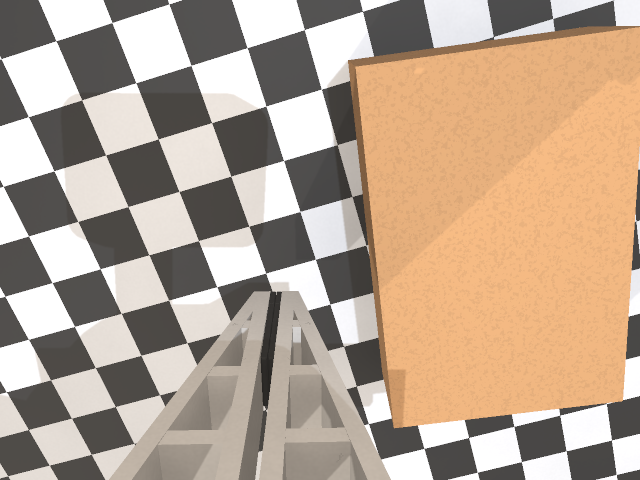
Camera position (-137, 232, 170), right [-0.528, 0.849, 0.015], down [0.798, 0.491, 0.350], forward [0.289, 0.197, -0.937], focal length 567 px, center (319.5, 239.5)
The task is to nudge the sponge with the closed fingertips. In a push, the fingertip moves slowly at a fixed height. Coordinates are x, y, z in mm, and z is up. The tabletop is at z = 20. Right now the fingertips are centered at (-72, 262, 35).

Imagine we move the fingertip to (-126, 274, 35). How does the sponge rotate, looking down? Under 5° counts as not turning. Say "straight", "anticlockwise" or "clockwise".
clockwise

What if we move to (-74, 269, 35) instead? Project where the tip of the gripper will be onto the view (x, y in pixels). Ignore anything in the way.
(304, 319)
